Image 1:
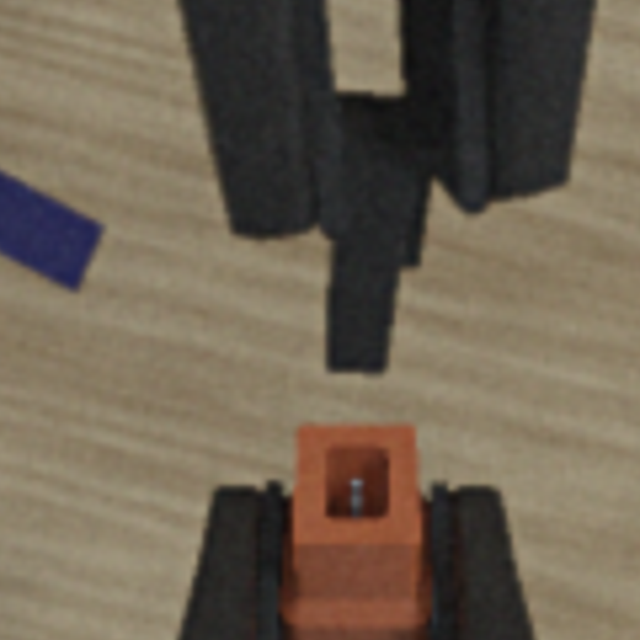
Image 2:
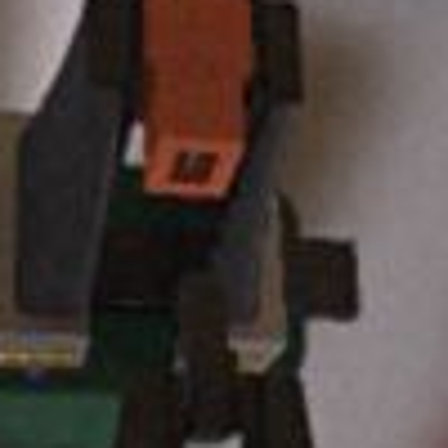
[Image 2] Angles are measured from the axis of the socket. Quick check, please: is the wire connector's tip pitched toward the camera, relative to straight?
Yes
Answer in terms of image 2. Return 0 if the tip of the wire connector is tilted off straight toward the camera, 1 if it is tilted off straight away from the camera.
0
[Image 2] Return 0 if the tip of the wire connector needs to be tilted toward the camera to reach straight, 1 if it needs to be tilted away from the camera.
1
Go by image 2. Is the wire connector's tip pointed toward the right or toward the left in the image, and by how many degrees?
Toward the left, 2°
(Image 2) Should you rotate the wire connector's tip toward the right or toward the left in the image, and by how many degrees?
Toward the right, 2°
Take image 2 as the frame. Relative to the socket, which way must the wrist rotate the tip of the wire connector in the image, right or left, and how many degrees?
Right, 2 degrees
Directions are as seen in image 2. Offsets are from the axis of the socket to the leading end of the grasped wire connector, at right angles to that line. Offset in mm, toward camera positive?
1.3 mm
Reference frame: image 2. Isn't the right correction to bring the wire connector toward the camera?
No
